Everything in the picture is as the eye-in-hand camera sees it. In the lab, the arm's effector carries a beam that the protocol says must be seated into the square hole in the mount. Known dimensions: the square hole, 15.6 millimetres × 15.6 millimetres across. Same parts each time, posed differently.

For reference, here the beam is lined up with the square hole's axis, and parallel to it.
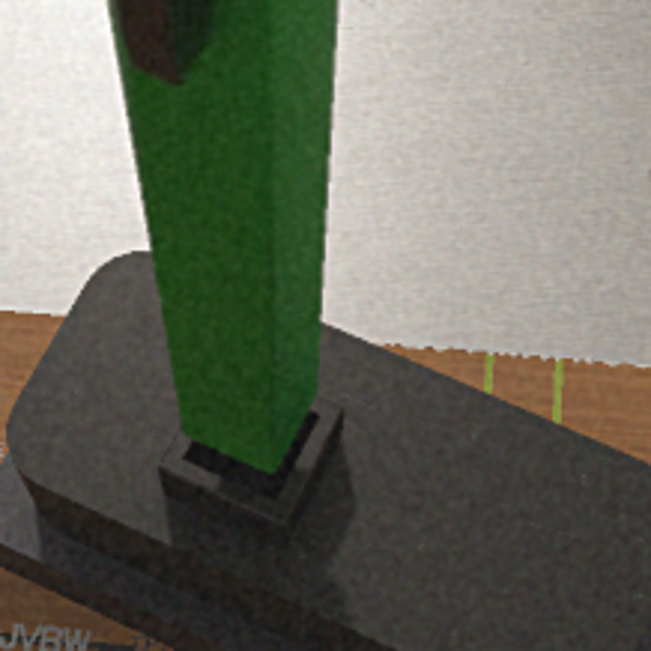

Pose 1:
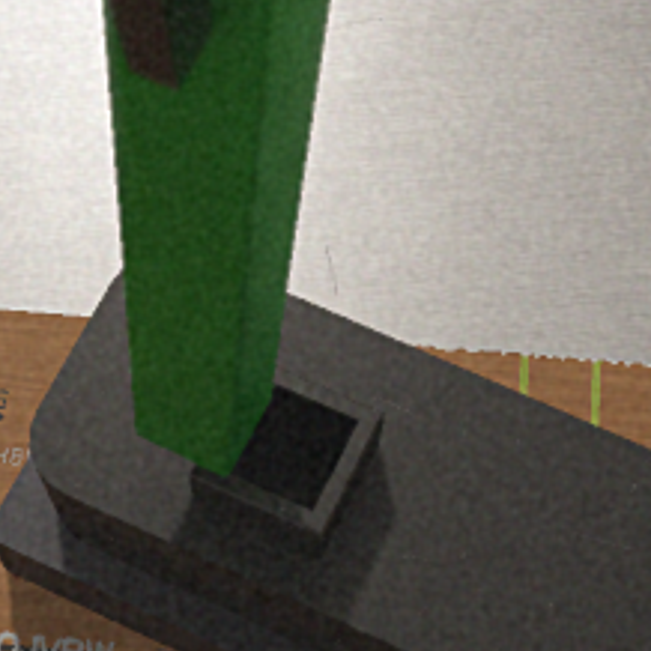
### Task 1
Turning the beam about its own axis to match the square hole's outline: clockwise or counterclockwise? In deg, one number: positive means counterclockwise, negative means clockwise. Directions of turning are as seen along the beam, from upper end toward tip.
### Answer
0.0
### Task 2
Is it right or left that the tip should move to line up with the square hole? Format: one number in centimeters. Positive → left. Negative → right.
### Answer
-1.2
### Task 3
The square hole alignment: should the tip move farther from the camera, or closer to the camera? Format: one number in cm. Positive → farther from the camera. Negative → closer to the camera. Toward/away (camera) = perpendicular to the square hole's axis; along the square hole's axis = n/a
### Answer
-0.5
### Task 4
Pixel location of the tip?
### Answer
(203, 412)
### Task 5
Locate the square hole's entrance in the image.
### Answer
(287, 443)
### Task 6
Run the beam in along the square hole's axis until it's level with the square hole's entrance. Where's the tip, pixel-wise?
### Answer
(204, 417)
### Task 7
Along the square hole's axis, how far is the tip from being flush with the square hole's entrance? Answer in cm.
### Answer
0.2 cm

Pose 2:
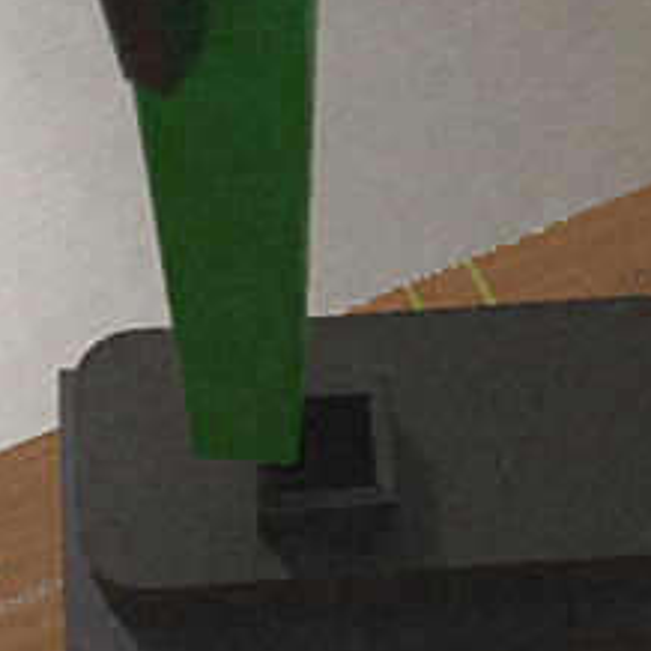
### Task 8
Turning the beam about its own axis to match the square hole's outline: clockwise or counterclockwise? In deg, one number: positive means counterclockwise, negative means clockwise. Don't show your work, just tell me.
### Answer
9.0
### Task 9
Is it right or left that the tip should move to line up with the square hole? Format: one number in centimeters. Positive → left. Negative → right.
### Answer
-1.1
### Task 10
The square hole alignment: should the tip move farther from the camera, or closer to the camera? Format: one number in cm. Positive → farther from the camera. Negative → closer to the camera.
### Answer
0.0
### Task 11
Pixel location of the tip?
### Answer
(249, 412)
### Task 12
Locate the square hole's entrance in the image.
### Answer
(322, 442)
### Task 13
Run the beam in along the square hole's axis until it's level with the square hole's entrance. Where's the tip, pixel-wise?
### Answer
(251, 443)
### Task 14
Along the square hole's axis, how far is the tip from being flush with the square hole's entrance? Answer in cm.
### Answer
1.0 cm

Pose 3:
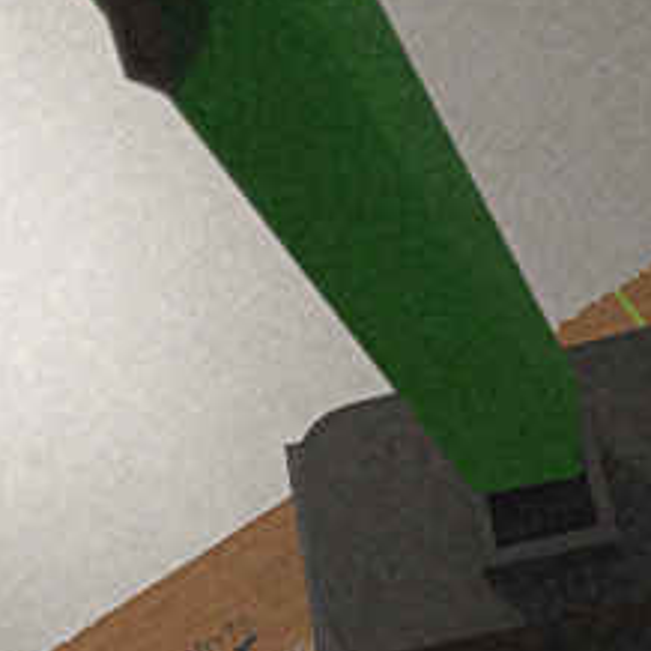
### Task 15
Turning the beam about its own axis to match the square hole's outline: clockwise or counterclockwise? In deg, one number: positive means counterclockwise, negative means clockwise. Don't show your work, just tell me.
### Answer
9.0
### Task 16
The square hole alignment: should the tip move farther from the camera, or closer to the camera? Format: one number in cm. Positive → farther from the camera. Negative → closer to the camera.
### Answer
0.2
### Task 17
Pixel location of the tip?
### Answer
(525, 436)
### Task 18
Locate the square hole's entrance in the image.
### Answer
(537, 490)
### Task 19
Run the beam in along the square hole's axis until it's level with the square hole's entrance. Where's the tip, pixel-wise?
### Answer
(540, 502)
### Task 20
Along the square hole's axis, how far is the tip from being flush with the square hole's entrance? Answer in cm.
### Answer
2.6 cm

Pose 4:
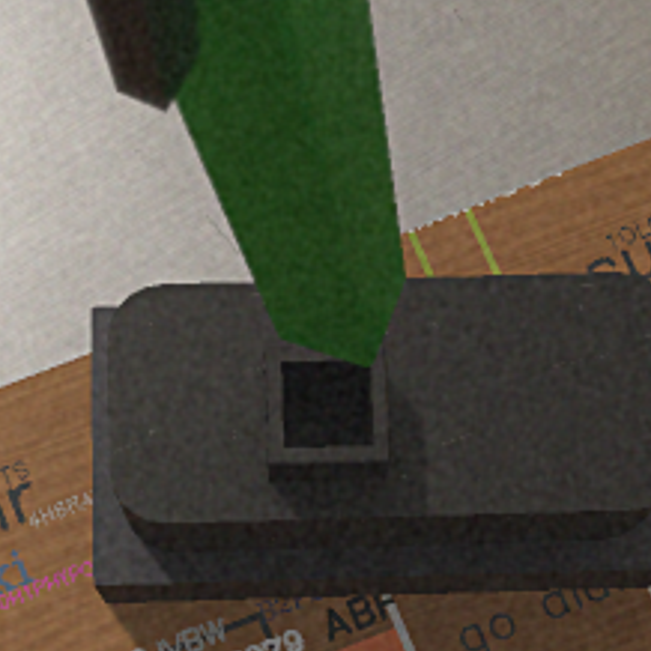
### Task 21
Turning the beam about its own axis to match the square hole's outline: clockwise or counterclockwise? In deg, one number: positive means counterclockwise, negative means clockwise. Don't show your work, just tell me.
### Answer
23.1
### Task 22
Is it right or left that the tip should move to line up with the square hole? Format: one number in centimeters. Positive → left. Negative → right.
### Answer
0.0
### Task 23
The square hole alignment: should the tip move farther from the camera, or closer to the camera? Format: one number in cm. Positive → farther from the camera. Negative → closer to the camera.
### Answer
-0.2
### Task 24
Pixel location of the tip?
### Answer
(341, 305)
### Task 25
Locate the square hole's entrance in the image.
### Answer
(327, 403)
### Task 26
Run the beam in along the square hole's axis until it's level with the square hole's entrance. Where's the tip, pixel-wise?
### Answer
(329, 394)
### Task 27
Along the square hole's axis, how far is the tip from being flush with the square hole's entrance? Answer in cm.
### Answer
3.6 cm

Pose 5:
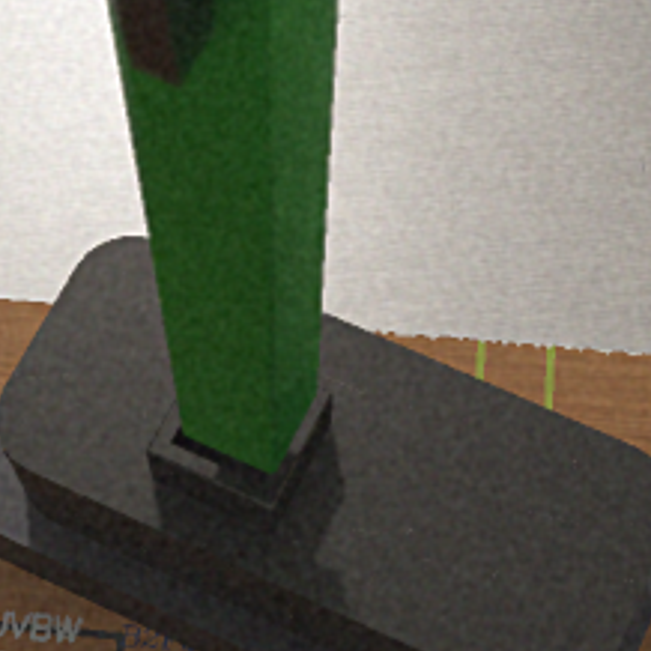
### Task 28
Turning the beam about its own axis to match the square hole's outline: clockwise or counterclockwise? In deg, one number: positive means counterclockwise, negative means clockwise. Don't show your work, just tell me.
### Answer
0.0
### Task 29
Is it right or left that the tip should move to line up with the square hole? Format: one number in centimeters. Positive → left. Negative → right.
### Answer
0.2
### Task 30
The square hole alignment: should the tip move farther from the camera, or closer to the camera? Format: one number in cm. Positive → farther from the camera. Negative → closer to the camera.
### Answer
0.2
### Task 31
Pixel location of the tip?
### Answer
(250, 410)
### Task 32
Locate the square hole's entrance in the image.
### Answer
(240, 420)
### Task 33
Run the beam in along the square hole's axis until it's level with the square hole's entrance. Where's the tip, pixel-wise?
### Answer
(251, 434)
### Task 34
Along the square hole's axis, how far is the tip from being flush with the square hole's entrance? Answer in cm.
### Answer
0.8 cm

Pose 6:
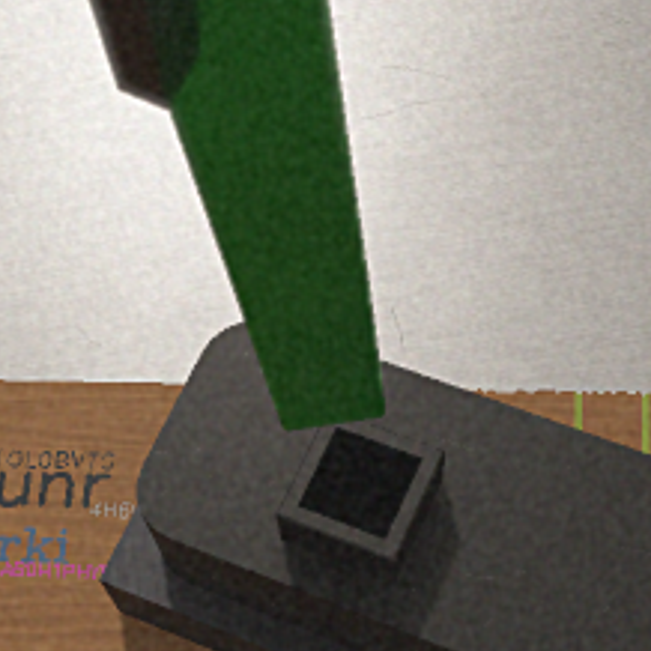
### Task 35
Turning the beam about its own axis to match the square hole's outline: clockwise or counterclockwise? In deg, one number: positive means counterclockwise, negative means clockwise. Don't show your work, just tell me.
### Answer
-29.5
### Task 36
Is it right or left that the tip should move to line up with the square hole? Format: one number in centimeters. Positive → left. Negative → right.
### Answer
-0.3
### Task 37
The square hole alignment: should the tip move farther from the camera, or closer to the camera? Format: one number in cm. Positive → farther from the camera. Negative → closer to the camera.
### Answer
-0.4
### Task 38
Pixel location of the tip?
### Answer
(328, 375)
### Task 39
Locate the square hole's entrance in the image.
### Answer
(360, 482)
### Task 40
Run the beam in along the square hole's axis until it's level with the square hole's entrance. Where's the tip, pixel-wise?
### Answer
(338, 462)
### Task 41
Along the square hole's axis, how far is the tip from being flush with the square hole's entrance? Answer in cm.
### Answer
2.7 cm

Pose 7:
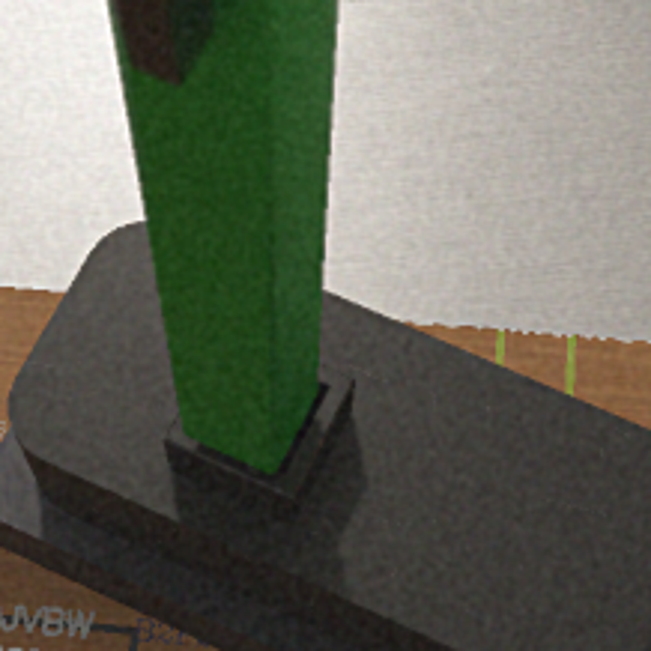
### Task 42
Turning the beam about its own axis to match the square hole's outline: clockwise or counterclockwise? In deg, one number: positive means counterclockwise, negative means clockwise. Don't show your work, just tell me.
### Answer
0.0
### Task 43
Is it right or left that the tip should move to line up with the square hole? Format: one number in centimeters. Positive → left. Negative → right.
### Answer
-0.1
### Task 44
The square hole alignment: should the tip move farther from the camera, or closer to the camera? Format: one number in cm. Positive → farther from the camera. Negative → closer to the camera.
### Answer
0.2
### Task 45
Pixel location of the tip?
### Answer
(250, 410)
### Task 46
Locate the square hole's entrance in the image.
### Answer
(259, 408)
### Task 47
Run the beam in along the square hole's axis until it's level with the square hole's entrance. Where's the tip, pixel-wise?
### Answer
(250, 420)
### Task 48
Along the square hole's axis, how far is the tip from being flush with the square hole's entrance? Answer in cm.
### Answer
0.3 cm
